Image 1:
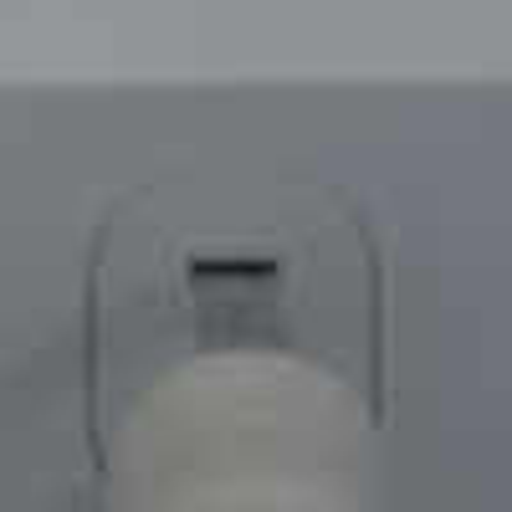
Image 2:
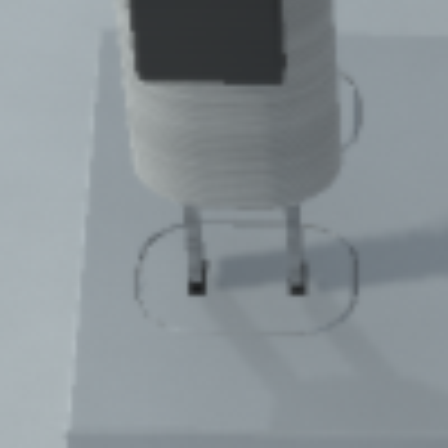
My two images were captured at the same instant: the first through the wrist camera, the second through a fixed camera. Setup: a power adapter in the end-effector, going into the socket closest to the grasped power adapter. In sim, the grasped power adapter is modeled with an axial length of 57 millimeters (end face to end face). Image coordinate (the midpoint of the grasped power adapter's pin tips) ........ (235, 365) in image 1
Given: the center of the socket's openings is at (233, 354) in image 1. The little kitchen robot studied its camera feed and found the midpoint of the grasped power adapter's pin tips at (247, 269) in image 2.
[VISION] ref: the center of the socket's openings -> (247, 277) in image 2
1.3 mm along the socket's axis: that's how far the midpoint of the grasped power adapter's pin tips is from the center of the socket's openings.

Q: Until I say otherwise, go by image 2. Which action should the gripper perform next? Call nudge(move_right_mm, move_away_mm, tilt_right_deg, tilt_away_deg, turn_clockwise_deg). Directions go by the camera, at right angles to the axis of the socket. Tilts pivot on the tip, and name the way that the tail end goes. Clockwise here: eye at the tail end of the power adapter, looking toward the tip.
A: nudge(0.0, 0.0, 0, 0, 0)

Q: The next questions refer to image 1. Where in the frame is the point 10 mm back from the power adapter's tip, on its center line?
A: (242, 462)

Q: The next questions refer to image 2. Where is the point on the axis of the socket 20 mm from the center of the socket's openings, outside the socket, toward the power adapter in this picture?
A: (237, 148)

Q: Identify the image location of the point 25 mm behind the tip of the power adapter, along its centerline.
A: (233, 106)

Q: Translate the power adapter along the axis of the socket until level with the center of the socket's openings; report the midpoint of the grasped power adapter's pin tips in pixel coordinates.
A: (247, 277)

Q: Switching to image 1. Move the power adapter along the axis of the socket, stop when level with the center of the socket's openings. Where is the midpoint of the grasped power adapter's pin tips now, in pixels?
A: (234, 354)
